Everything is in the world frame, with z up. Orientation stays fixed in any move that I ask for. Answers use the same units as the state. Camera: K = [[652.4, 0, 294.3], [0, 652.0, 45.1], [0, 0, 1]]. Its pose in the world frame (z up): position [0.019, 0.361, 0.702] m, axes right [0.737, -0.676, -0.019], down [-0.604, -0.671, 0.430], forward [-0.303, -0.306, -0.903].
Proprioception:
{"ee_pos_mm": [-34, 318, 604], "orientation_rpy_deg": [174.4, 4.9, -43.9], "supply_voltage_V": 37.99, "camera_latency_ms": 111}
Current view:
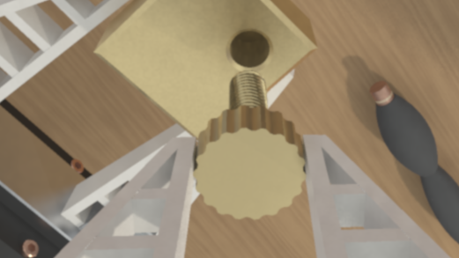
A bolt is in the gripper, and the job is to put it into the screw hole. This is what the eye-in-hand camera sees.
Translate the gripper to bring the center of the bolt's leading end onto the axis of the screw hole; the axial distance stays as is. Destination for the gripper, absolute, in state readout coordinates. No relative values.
[-31, 321, 604]
